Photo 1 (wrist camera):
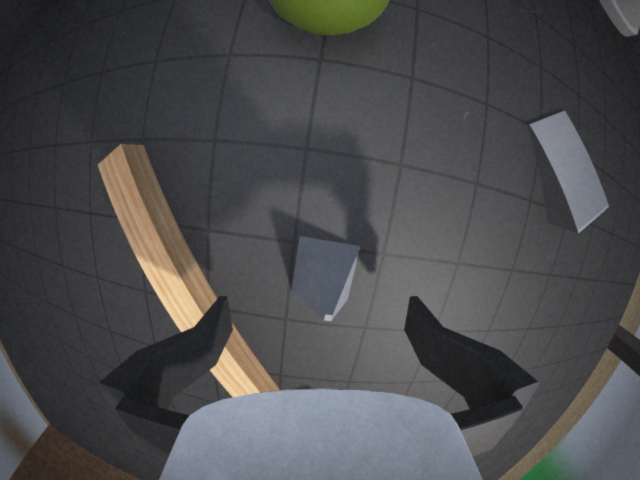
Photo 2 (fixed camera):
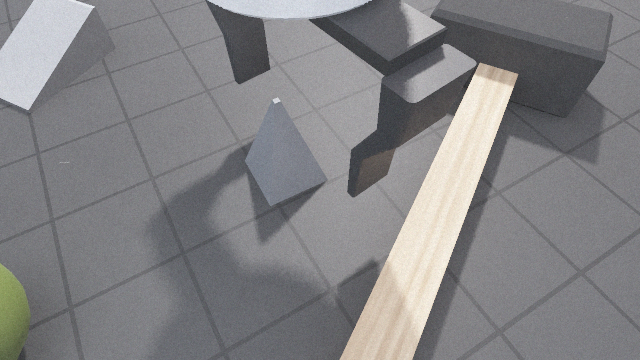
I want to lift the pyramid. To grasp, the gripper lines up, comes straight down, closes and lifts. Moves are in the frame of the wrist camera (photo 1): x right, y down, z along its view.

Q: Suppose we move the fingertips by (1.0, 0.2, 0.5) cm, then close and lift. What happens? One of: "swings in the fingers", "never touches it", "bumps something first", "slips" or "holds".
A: holds
